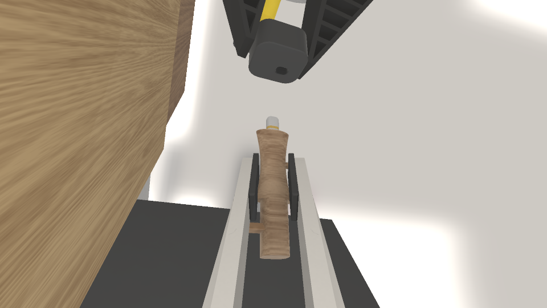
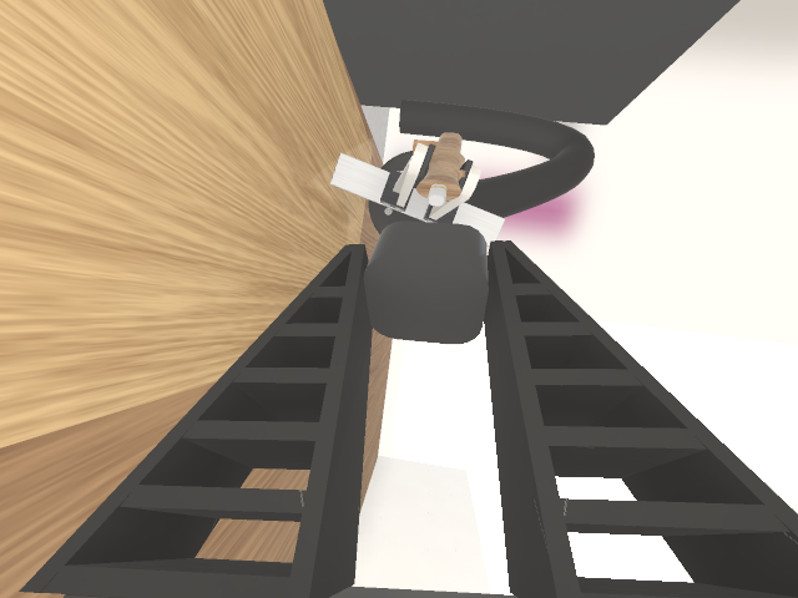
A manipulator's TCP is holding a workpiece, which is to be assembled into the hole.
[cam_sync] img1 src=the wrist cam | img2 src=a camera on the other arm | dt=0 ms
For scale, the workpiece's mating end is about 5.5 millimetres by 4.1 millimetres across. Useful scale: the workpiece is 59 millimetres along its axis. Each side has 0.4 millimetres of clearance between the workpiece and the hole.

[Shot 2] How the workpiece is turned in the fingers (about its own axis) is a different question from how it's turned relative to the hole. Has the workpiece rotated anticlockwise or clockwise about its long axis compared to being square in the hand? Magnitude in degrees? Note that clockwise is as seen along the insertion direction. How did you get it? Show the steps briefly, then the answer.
Across its tip, its midline runs from (428, 199) to (443, 201)
Square in the fingers, that would run from (429, 197) to (443, 203)
So it's rolled about 18° clockwise
Answer: 18 degrees clockwise
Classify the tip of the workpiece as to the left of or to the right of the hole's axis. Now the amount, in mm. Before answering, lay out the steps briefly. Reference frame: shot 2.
Tip at (436, 200), hole at (444, 254)
Gap along the axis ≈ 29.8 mm
Pushed straight in, it lands at (425, 251)
Its miss has a component of 19.3 px to the left
Scale that way ≈ 4.06 px/mm
Offset = 19.3 / 4.06 = 4.8 mm
Answer: 4.8 mm left
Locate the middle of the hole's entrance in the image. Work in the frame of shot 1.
(281, 71)
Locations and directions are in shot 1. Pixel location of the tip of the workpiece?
(272, 118)
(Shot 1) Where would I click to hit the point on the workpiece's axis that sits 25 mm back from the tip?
(273, 169)
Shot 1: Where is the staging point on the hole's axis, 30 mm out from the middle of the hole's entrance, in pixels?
(282, 120)
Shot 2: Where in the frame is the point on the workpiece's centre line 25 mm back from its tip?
(443, 171)
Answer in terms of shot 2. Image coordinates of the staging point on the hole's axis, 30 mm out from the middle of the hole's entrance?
(451, 202)
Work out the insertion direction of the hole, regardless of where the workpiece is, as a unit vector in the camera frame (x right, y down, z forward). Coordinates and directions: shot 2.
[-0.17, 0.63, -0.76]
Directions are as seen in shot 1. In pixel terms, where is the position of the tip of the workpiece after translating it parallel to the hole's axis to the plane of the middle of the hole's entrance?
(272, 69)
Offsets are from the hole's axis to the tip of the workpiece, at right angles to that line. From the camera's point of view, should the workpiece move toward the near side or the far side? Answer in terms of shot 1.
Toward the far side.
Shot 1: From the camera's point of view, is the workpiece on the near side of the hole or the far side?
The near side.
